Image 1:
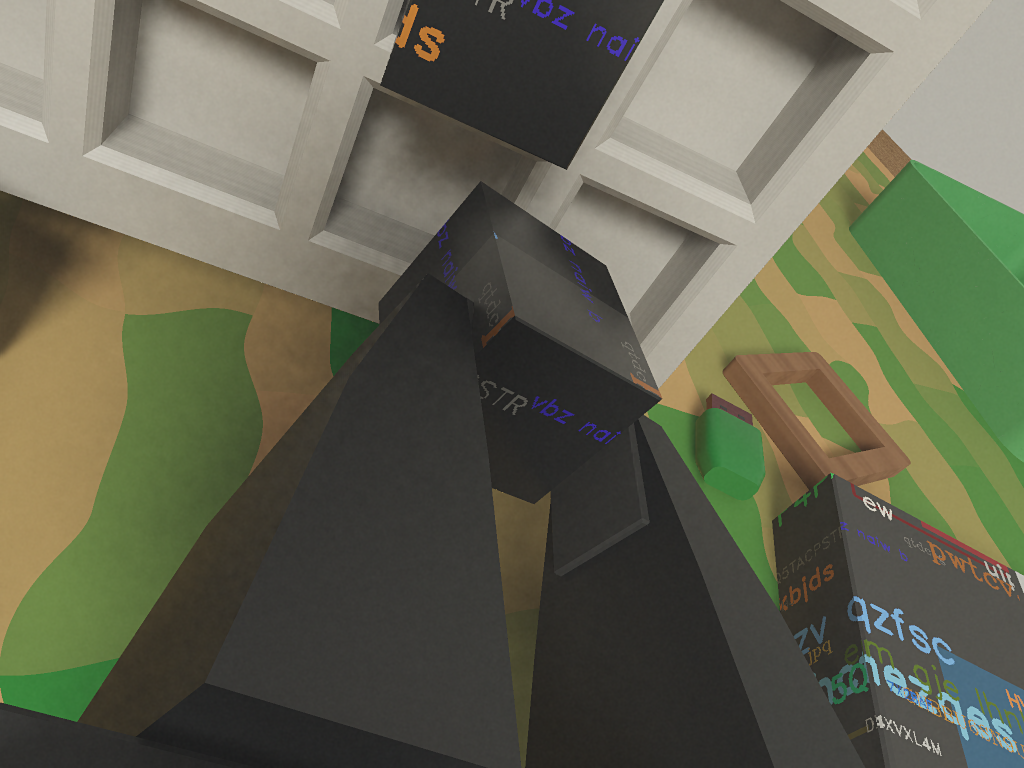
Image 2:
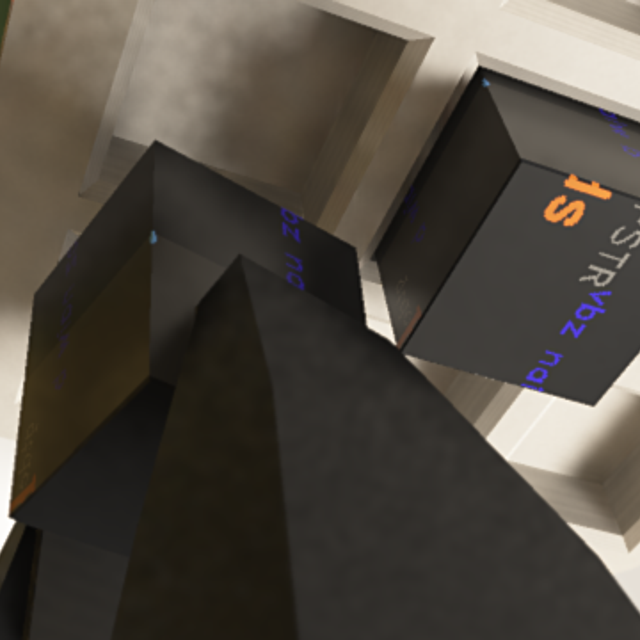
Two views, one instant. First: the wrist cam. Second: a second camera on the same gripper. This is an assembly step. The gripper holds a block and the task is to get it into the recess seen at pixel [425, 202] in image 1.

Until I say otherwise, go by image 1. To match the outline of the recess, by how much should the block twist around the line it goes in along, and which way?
Anticlockwise, 15°.
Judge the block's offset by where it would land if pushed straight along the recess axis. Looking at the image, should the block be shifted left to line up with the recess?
Yes
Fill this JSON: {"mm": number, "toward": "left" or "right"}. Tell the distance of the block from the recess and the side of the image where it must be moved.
{"mm": 13.0, "toward": "left"}
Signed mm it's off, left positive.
-13.0 mm
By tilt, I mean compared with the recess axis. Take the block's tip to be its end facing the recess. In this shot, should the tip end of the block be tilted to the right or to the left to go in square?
It should be tilted to the right.
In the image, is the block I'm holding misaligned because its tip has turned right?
No
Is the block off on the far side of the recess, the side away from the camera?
Yes
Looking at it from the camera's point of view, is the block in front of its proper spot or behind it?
behind
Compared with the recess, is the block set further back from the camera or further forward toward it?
Further back
